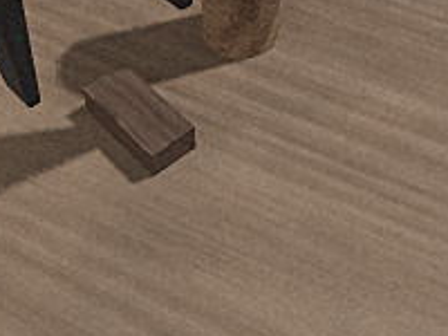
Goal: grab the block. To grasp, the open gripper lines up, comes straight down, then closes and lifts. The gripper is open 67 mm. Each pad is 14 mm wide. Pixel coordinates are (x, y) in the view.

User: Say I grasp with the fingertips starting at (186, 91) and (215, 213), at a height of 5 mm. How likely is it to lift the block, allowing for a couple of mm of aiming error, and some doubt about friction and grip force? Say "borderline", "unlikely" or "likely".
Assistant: unlikely
